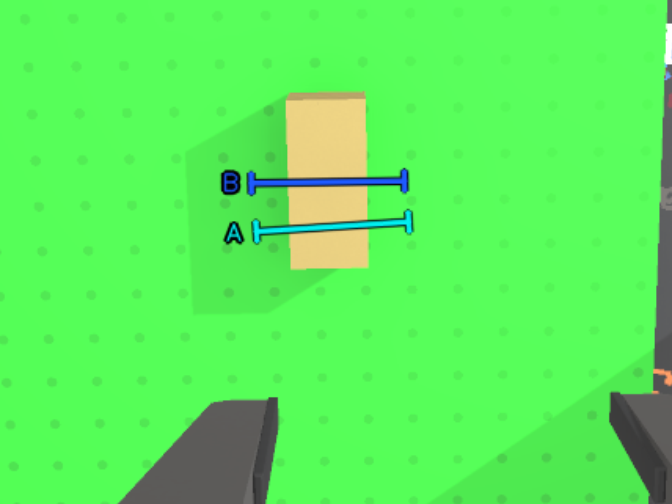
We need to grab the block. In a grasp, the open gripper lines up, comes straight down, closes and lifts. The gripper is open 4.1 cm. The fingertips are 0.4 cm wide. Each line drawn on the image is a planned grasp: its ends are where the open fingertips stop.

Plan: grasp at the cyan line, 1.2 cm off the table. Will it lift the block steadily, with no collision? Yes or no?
Yes
